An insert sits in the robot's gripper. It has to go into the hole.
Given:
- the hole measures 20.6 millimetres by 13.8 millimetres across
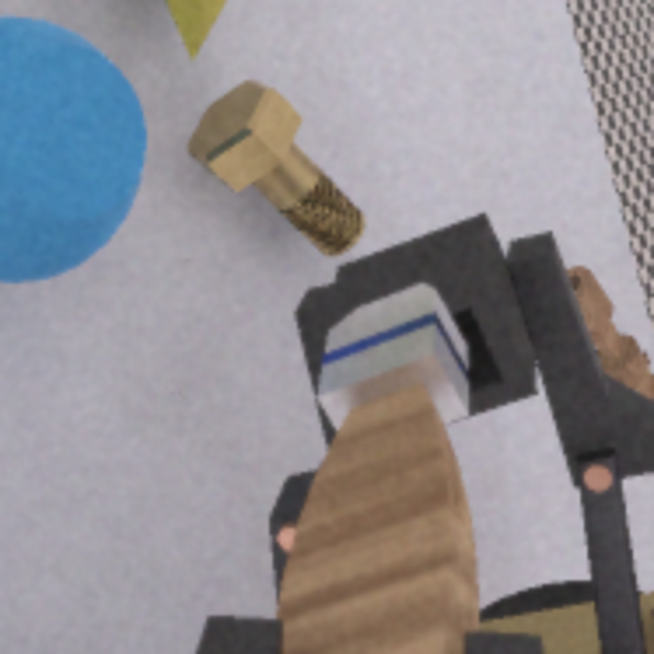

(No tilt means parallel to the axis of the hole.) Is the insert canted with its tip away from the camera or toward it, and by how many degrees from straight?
Tip toward the camera, 4°

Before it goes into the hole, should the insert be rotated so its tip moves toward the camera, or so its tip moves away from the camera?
It should be rotated so its tip moves away from the camera.

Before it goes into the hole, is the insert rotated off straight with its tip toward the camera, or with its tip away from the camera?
It's rotated with its tip toward the camera.

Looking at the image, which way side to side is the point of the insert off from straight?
Left

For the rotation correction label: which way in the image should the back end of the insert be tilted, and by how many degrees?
Left, 3°

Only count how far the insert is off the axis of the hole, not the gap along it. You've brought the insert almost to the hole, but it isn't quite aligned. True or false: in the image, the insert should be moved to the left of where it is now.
False

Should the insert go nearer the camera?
No

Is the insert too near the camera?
Yes

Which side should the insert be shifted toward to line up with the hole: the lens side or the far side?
the far side
